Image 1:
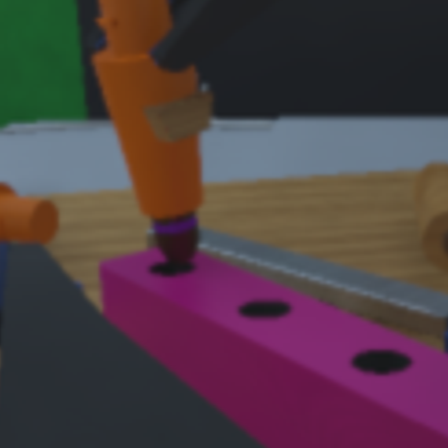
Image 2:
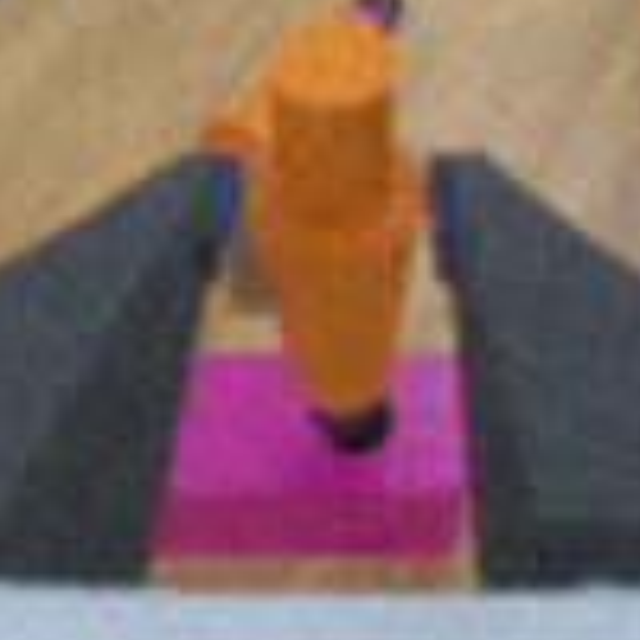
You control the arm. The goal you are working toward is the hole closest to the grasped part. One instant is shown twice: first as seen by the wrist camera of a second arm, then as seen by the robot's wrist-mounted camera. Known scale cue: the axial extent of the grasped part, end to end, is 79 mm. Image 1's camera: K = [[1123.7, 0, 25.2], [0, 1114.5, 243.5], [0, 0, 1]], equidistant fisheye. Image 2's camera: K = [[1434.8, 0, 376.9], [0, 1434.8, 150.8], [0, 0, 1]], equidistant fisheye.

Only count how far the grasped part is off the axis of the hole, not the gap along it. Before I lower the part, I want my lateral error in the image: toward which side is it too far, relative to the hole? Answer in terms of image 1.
The right.
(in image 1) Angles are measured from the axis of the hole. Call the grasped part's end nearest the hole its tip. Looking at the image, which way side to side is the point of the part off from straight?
Right
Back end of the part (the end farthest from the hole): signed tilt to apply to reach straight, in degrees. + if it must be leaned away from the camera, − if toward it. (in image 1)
3°
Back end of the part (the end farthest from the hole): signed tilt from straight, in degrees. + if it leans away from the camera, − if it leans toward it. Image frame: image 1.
-3°
